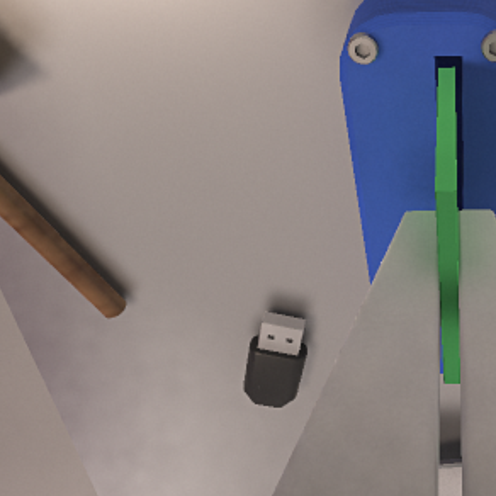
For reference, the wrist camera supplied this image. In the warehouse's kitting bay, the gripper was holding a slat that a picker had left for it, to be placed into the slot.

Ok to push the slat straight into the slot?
Yes. It's lined up and straight, so guide it straight in.
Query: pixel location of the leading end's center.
[449, 166]
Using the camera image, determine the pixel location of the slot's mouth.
[450, 159]
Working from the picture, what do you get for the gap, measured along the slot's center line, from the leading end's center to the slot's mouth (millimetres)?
2.9 mm
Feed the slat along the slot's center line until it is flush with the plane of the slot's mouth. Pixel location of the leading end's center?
[449, 158]
